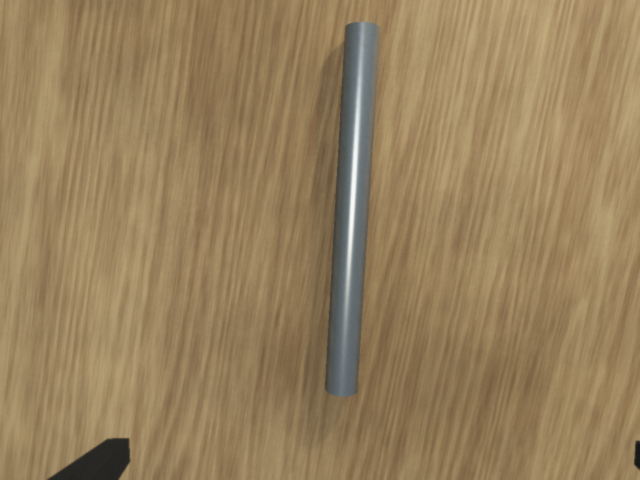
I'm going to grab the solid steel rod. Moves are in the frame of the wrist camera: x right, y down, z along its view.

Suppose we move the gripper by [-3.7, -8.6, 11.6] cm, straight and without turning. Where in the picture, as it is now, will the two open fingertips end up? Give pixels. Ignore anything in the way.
[149, 144] and [380, 142]

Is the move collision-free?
Yes.

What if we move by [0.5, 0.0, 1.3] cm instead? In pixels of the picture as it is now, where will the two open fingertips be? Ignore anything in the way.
[172, 424] and [616, 426]

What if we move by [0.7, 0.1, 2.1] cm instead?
[190, 417] and [604, 418]

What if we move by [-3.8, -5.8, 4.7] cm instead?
[67, 191] and [406, 189]
